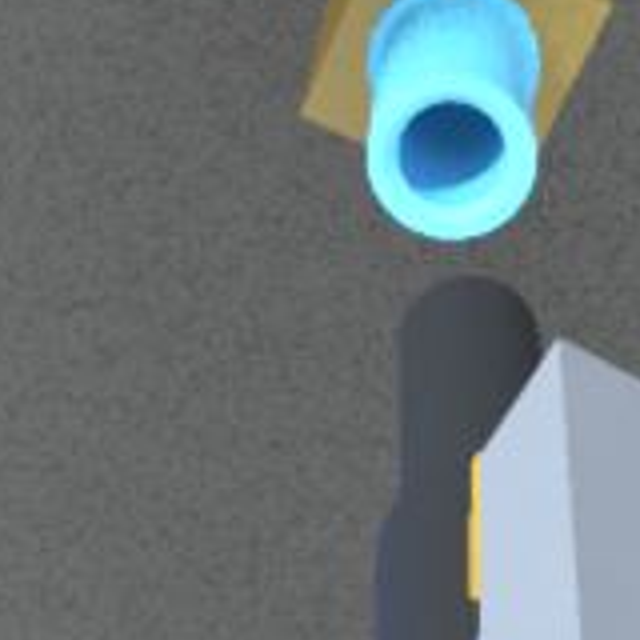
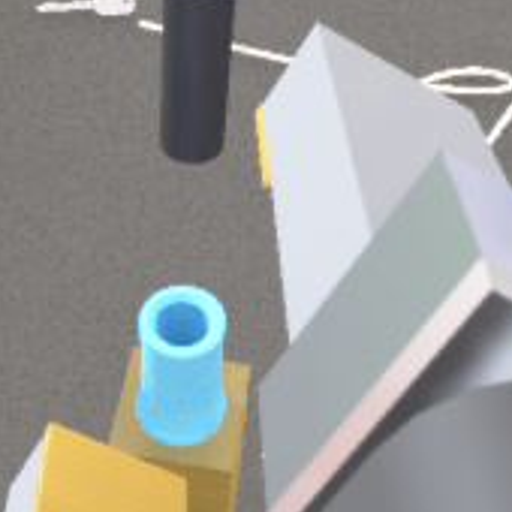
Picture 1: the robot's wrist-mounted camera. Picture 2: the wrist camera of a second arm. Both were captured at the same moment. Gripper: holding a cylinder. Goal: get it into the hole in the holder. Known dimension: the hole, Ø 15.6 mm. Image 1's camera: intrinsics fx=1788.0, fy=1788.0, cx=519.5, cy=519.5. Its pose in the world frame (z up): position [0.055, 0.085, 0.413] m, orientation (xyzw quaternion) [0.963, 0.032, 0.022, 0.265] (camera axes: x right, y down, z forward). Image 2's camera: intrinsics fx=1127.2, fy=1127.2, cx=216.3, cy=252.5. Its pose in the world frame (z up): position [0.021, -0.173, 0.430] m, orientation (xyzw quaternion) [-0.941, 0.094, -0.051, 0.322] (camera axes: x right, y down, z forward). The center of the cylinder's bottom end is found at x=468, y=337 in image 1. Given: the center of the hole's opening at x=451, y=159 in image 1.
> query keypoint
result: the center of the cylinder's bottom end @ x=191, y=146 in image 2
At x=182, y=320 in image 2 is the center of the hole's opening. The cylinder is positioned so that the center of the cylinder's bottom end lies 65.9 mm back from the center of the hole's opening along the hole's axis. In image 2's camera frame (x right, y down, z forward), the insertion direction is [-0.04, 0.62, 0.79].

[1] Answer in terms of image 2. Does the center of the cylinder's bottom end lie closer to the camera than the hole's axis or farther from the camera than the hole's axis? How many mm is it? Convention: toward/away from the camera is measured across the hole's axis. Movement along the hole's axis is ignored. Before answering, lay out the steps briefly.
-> Image 2: tip at x=191, y=146, hole at x=182, y=320
Image 1: tip at x=468, y=337, hole at x=451, y=159
Let g be the gap along the axis, d the offset away from image 2's camera, and s the offset to the right in image 2
s ≈ 1.2 mm
In image 2 it looks 40.6 mm out along the axis: 0.57 g + 0.82 d = 40.6
In image 1 it looks 18.7 mm out along the axis: 0.33 g - 0.91 d + 0.23 s = 18.7
Solving: g = 65.9 mm, d = 3.7 mm
Answer: 3.7 mm farther
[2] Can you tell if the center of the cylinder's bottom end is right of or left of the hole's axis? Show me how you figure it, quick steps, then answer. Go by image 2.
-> Tip at x=191, y=146, hole at x=182, y=320
Gap along the axis ≈ 65.9 mm
Pushed straight in, it lands at x=187, y=309
Its miss has a component of 4.3 px right
Scale that way ≈ 3.6 px/mm
Offset = 4.3 / 3.6 = 1.2 mm
Answer: Right
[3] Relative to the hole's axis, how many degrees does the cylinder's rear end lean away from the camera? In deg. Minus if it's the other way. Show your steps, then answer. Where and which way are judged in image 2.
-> If it were straight, the cylinder would be seen about 43° from end-on
It's seen about 48° from end-on
Its rear end leans 48 - 43 = 5° farther from the camera, so its tip points closer to the camera
Answer: 5
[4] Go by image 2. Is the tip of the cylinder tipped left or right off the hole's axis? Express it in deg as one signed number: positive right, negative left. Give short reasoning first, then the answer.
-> Tip at x=191, y=146
30 mm back along its center line: x=197, y=42
If it were straight, that would be at x=194, y=48
The difference has a component of 3.0 px right
At about 4.7 px/mm, that's 3.0 / 4.7 = 0.6 mm
Its rear end leans asin(0.6 / 30) = 1° that way, so its tip points left
Answer: -1
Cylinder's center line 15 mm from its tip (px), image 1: x=474, y=392
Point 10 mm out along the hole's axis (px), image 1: x=451, y=184
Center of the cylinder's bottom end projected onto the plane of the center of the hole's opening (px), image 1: x=467, y=135
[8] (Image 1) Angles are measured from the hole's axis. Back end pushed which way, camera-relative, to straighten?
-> Away from the camera.
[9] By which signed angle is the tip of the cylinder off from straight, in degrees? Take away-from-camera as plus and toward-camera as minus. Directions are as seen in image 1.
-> +4°
